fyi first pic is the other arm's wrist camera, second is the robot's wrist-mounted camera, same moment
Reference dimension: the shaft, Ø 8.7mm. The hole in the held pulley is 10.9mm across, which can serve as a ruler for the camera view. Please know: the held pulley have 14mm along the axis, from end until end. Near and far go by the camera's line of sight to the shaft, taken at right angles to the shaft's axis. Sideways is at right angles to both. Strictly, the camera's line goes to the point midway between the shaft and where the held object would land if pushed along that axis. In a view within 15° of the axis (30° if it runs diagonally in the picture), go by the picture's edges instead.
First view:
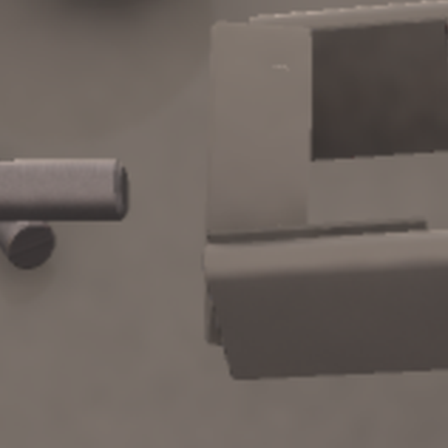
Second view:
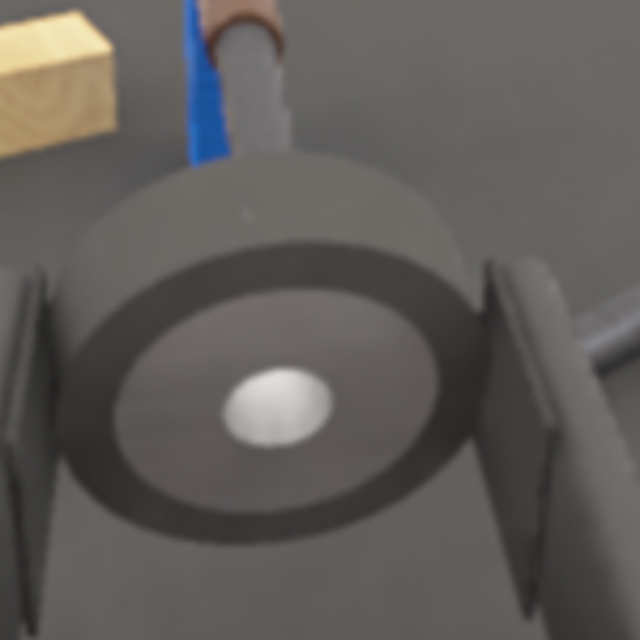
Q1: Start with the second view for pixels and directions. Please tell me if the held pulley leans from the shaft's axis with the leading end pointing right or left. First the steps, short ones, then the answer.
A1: Leading end at [257, 313]
10 mm back along its center line: [272, 380]
If it were straight, that would be at [266, 371]
The difference has a component of 4.1 px right
At about 9.76 px/mm, that's 4.1 / 9.76 = 0.4 mm
Its tail end leans asin(0.4 / 10) = 2° that way, so its leading end points left
So: Left

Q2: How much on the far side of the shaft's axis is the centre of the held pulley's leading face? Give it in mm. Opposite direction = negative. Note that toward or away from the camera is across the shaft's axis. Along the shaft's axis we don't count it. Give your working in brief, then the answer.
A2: The second view: leading end at [257, 313], shaft at [285, 267]
The first view: leading end at [207, 188], shaft at [125, 190]
Let g be the gap along the axis, d the offset away from the second view's camera, and s the offset to the right in the second view
s ≈ -3.9 mm
In the second view it looks 4.3 mm out along the axis: 0.58 g + 0.82 d + 0.02 s = 4.3
In the first view it looks 12.3 mm out along the axis: 0.98 g + 0.13 d + 0.13 s = 12.3
Solving: g = 13.6 mm, d = -4.3 mm
So: -4.3

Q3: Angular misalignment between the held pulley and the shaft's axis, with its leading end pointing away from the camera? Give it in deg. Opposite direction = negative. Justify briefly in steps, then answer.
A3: Leading end at [257, 313]
10 mm back along its center line: [272, 380]
If it were straight, that would be at [266, 371]
The difference has a component of 10.4 px farther from the camera
At about 7.55 px/mm, that's 10.4 / 7.55 = 1.4 mm
Its tail end leans asin(1.4 / 10) = 8° that way, so its leading end points closer to the camera
So: -8

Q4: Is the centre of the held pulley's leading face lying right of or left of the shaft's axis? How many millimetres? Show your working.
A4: Leading end at [257, 313], shaft at [285, 267]
Gap along the axis ≈ 13.5 mm
Pushed straight on, it lands at [246, 243]
Its miss has a component of 34.2 px left
Scale that way ≈ 8.66 px/mm
Offset = 34.2 / 8.66 = 3.9 mm
So: Left, 3.9 mm
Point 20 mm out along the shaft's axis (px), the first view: [255, 189]
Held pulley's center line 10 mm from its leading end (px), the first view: [274, 192]
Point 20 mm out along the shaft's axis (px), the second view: [305, 375]
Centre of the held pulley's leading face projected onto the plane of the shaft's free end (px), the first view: [118, 188]
